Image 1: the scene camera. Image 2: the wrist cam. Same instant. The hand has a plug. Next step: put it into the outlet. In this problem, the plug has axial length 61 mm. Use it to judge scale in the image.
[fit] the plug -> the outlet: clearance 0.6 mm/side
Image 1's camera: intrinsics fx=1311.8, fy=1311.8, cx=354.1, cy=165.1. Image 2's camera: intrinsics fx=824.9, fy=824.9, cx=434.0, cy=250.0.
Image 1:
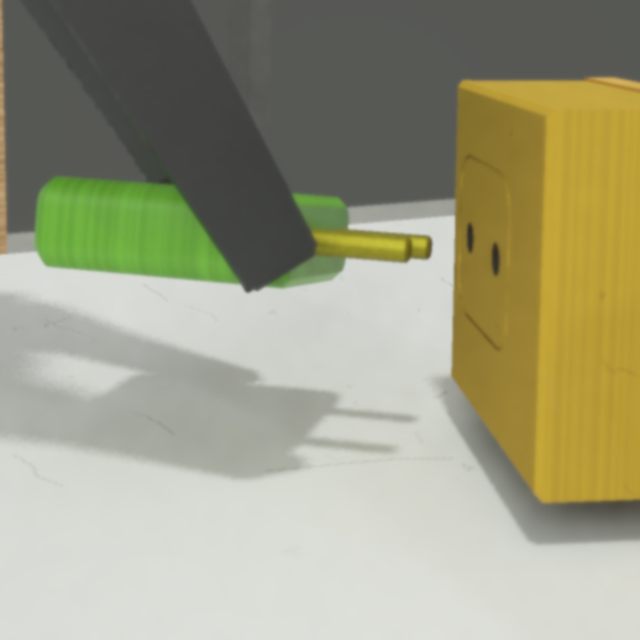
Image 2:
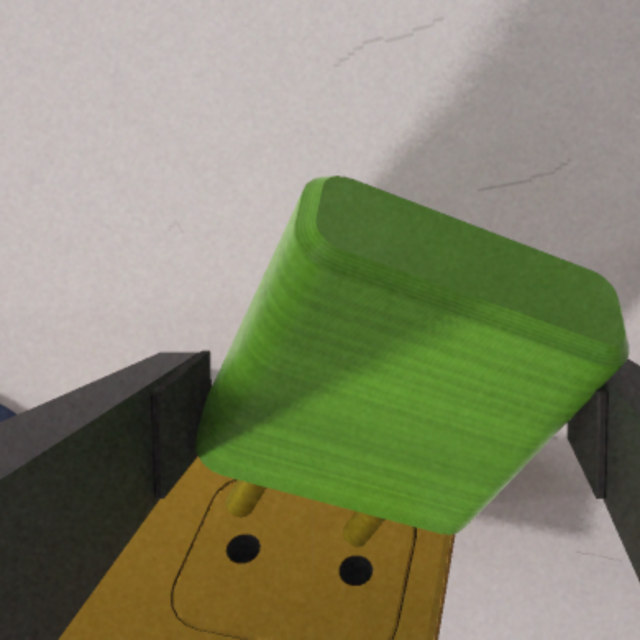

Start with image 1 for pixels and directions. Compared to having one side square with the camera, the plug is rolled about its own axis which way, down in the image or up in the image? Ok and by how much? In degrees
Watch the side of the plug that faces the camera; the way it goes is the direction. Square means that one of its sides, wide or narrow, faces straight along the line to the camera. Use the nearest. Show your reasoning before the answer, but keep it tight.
Across its tip, its midline runs from (420, 261) to (421, 236)
Square to the camera, that would run from (420, 261) to (422, 236)
So it's rolled about 2° down in the image
Final answer: 2° down

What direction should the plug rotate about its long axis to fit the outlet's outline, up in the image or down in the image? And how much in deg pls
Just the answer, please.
9° down

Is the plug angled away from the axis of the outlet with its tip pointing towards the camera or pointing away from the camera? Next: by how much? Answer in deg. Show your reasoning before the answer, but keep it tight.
If it were straight, the plug would be seen about 80° from end-on
It's seen about 100° from end-on
Its back end leans 100 - 80 = 20° away from the camera, so its tip points towards the camera
Final answer: 20° towards

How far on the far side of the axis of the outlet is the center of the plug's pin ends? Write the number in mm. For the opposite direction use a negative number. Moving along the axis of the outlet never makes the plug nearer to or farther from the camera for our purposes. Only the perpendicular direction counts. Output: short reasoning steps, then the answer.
Image 1: tip at (421, 248), outlet at (482, 248)
Image 2: tip at (297, 520), outlet at (299, 559)
Let g be the gap along the axis, d the offset away from image 1's camera, and s the offset downward in image 1
s ≈ 0.0 mm
In image 1 it looks 10.3 mm out along the axis: 0.97 g + 0.23 d = 10.3
In image 2 it looks 0.0 mm across the axis (right is positive): 0.99 d + 0.13 s = 0.0
Solving: g = 10.6 mm, d = 0.0 mm
Final answer: 0.0
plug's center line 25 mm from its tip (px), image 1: (278, 237)
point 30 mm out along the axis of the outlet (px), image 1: (305, 250)
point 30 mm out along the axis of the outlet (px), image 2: (294, 438)
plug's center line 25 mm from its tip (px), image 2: (357, 435)
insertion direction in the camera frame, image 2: [-0.08, 0.80, 0.60]
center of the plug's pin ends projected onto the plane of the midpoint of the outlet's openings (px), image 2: (299, 559)
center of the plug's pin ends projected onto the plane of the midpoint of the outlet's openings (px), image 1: (482, 248)

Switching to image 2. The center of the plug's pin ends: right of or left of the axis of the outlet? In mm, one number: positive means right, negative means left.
0.0
